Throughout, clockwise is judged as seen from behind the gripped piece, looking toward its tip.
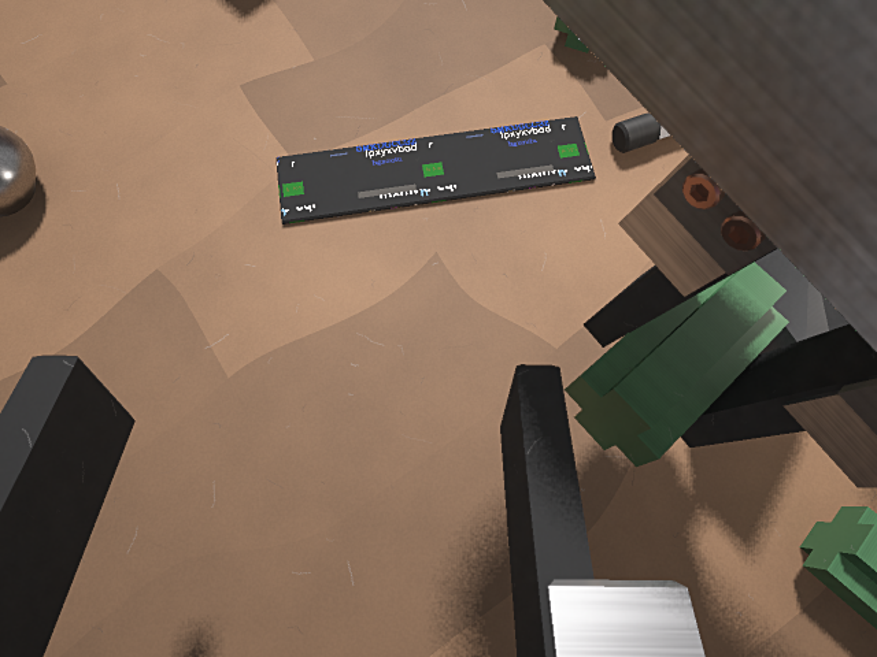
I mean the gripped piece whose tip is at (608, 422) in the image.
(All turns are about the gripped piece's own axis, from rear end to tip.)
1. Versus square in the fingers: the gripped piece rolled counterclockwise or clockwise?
Clockwise
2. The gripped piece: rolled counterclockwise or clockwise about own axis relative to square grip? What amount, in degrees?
Clockwise, 7°
